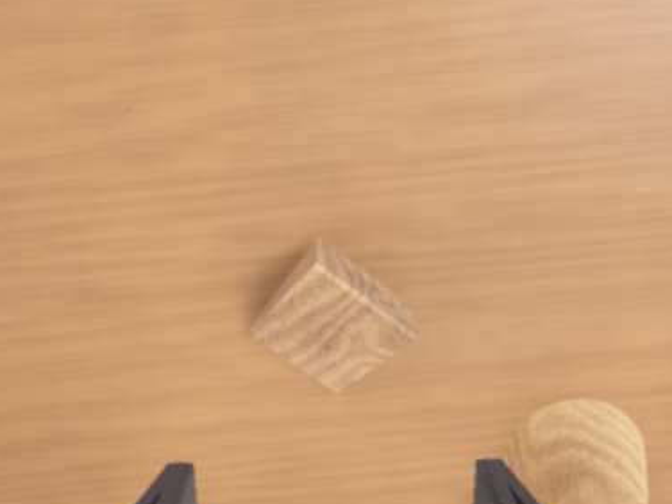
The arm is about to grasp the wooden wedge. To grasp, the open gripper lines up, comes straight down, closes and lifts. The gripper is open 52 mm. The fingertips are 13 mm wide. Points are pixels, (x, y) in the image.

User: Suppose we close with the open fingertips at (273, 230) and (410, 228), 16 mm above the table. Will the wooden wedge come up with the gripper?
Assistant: No
